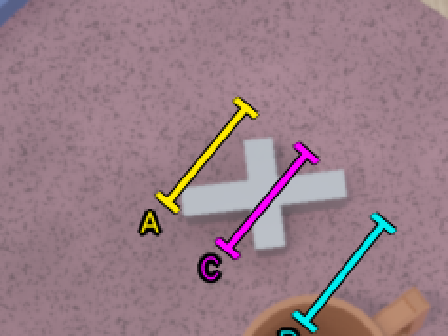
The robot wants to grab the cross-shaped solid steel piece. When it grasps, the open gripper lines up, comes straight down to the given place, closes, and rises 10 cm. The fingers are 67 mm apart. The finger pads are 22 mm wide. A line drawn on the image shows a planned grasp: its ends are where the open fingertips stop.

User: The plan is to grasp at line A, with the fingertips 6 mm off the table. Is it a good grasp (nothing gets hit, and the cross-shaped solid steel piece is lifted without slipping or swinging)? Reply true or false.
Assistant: false
